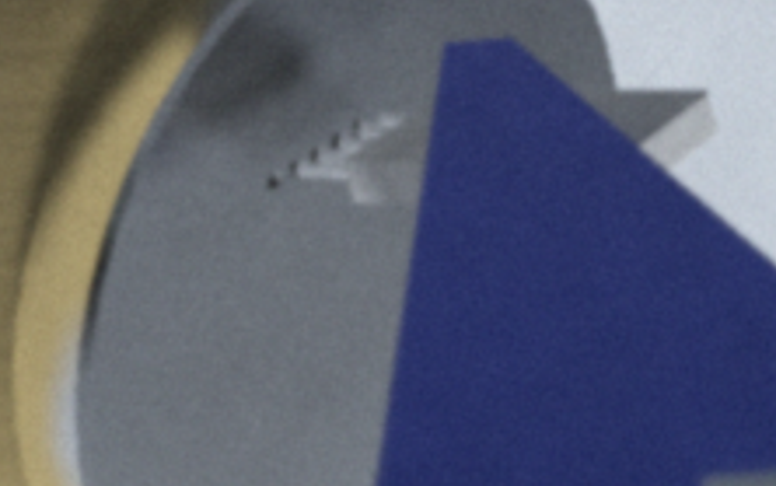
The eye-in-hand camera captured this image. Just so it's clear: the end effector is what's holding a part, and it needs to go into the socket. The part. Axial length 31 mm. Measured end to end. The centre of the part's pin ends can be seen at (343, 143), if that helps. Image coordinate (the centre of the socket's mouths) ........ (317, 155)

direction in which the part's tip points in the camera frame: [-0.68, 0.02, 0.73]
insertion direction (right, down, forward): [-0.71, -0.22, 0.67]
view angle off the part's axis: 46 degrees
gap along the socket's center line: 2 mm
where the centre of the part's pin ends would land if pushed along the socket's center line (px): (325, 137)
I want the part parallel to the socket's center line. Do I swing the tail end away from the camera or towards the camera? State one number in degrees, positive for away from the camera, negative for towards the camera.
7
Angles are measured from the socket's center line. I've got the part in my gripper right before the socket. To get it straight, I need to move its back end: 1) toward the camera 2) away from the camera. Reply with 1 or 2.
2
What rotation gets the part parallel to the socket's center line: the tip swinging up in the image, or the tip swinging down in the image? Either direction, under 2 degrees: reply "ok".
up
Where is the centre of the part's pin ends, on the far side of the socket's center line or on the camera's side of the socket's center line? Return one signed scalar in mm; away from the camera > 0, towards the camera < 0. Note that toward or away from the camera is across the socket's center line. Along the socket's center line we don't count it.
0
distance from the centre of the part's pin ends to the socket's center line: 2 mm
